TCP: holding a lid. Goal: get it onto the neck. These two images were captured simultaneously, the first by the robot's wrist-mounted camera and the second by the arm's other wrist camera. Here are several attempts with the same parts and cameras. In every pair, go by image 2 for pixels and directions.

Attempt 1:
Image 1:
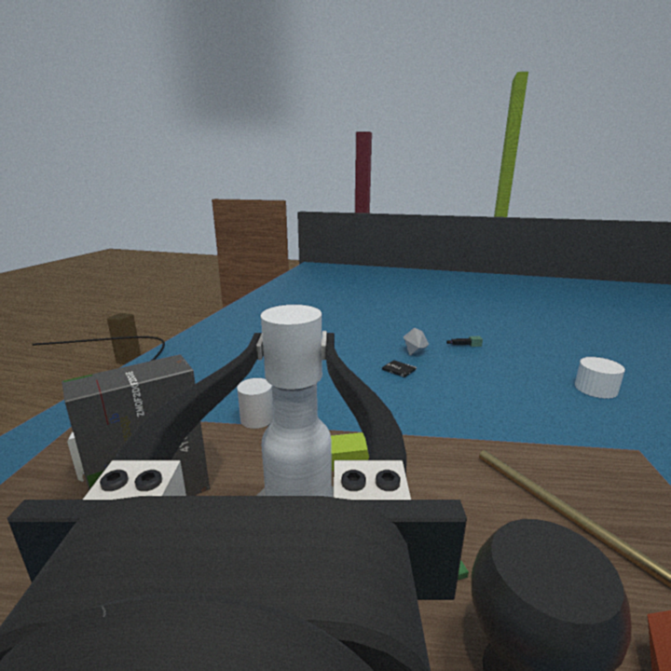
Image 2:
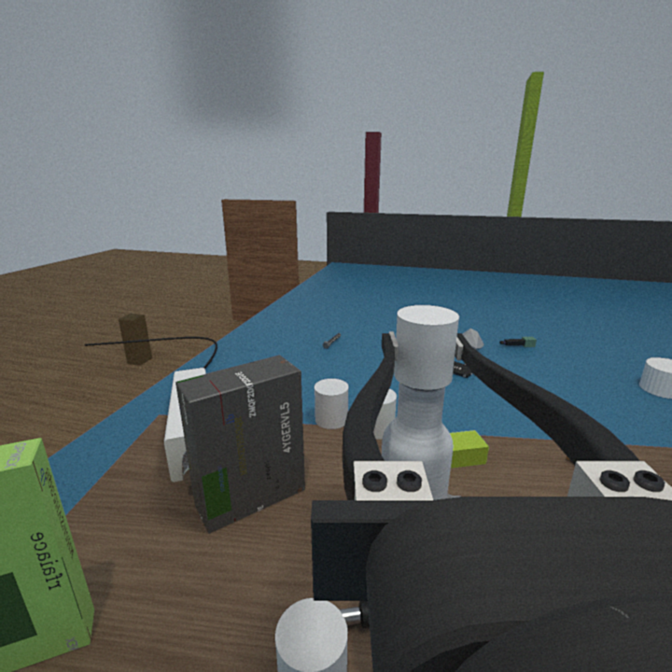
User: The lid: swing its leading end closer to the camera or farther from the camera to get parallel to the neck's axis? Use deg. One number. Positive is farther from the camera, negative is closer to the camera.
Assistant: 0.3

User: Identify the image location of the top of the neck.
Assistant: (422, 381)

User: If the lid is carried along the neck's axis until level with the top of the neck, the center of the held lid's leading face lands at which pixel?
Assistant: (422, 381)

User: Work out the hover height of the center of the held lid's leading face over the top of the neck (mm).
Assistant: 2.5 mm

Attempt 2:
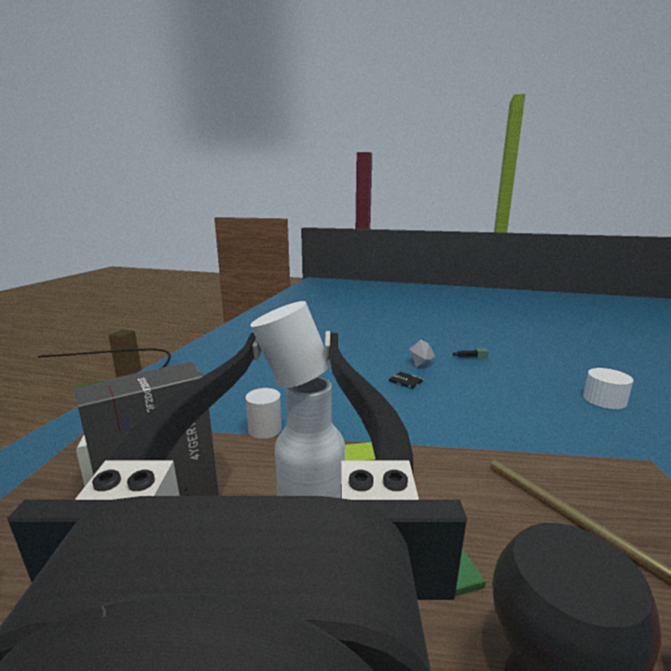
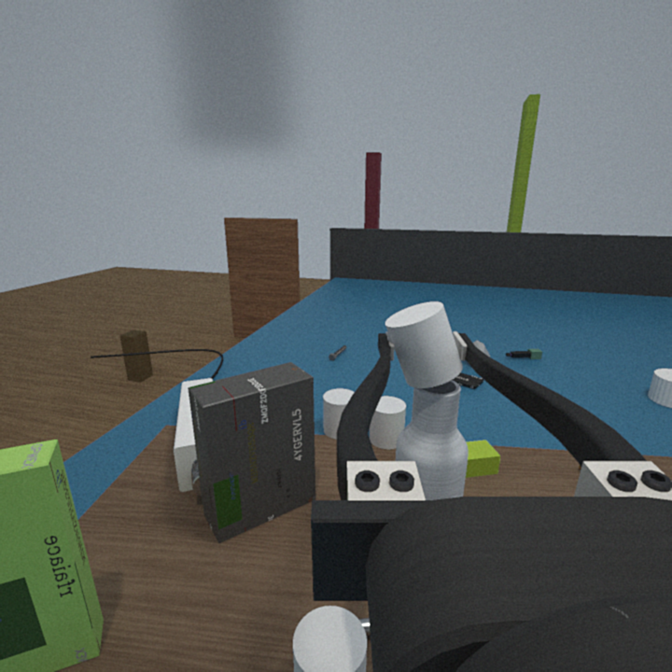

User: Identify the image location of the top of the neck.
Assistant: (437, 385)

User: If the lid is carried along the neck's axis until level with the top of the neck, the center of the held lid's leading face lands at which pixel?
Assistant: (433, 385)

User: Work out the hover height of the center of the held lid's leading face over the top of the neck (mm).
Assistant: 6.0 mm

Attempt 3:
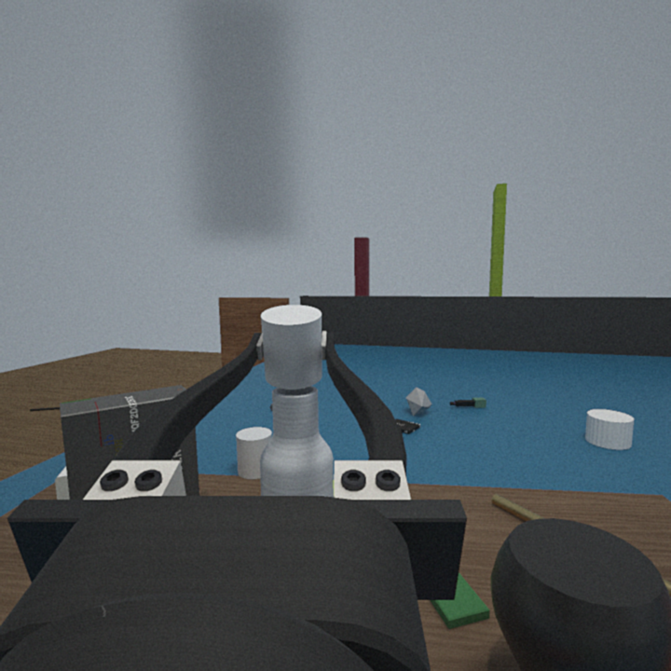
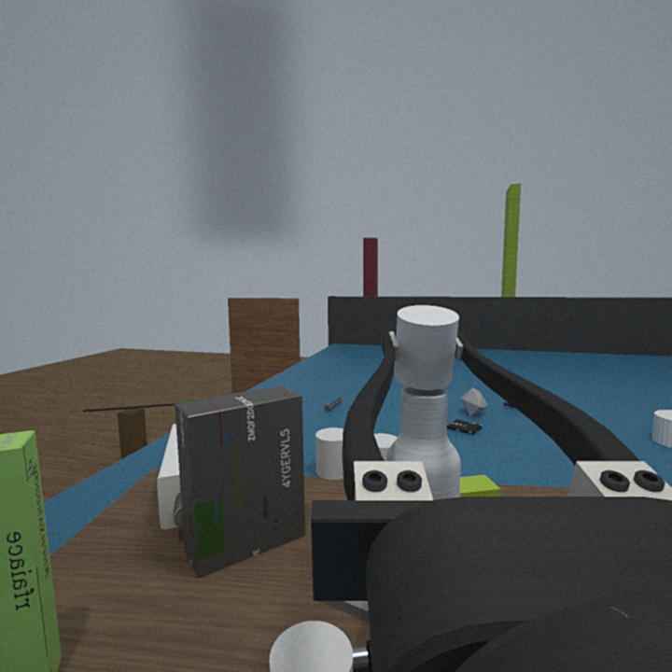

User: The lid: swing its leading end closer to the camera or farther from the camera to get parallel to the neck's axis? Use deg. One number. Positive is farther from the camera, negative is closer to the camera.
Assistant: -13.2

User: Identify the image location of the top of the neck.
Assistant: (424, 390)

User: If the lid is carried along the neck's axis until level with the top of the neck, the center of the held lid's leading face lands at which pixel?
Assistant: (422, 389)

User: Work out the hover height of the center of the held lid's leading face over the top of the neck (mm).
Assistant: 6.4 mm
